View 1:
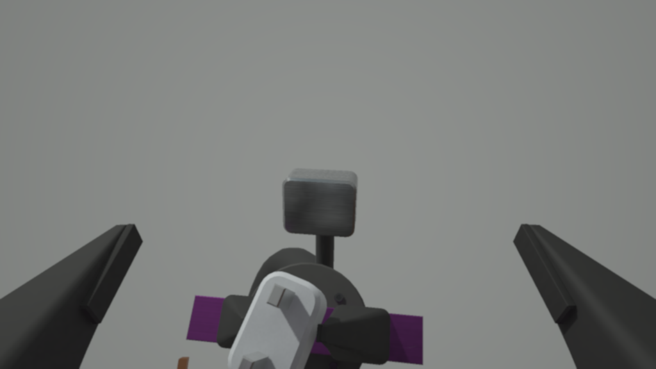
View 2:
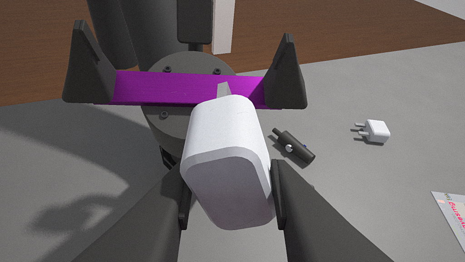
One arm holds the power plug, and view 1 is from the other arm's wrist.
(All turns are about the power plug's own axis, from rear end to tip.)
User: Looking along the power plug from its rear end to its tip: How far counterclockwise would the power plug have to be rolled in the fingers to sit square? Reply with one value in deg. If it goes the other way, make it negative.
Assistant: -17.1
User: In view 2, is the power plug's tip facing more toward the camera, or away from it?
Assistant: Away
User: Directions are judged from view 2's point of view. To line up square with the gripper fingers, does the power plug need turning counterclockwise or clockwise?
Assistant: Clockwise
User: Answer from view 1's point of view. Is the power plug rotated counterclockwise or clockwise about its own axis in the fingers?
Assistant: Clockwise
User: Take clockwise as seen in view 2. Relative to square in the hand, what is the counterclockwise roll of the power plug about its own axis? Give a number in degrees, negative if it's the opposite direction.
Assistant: +17.1
